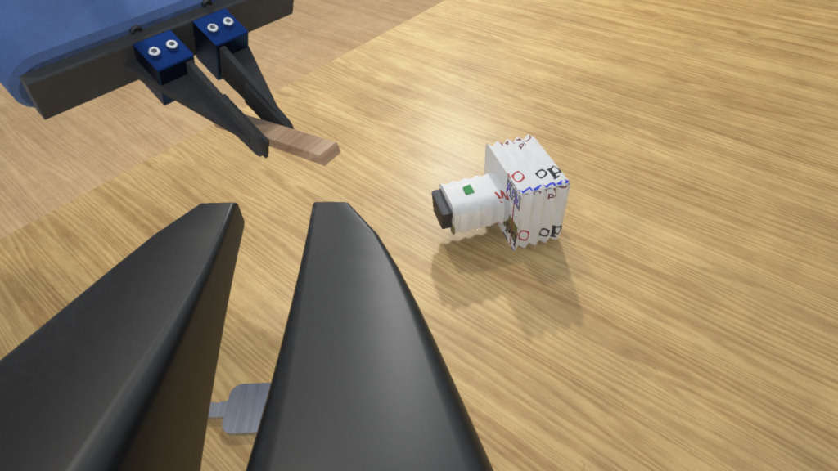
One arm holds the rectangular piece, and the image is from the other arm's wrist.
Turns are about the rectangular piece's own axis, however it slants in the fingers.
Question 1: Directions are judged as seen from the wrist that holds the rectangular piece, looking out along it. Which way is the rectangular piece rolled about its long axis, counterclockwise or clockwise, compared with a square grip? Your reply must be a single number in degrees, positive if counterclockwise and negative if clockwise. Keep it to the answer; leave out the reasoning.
-6.8
